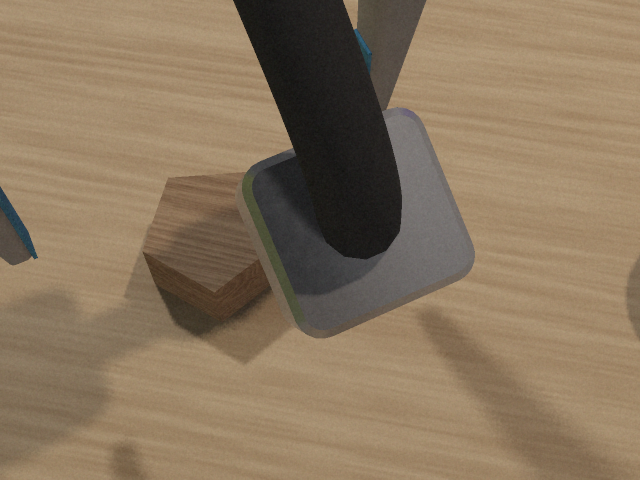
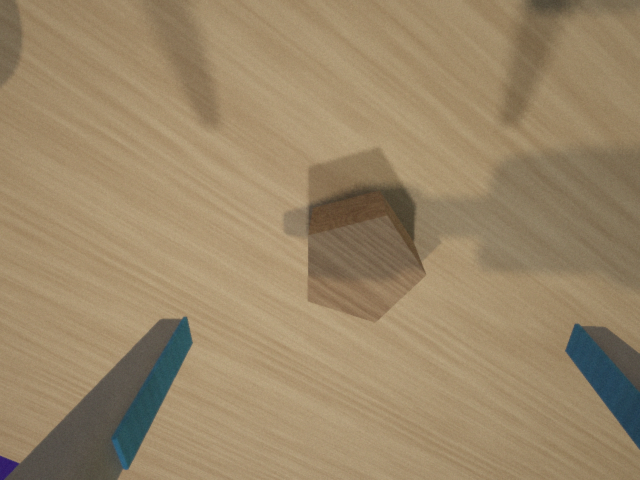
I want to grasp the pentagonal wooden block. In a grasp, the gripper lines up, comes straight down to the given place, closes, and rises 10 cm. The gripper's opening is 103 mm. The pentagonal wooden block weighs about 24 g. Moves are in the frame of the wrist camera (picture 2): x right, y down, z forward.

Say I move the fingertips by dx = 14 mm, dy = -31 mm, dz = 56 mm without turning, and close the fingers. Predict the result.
It's held firmly, and lifts cleanly.

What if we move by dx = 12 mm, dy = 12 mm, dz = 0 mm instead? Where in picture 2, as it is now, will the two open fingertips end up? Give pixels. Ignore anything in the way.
[234, 374] and [615, 383]

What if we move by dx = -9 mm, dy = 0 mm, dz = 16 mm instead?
[178, 318] and [505, 323]

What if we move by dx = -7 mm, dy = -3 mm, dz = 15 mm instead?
[185, 308] and [514, 313]

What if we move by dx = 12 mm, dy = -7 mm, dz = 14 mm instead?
[243, 297] and [579, 302]

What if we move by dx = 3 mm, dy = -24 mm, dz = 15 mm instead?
[216, 242] and [546, 245]

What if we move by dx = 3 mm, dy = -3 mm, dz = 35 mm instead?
[229, 298] and [512, 302]
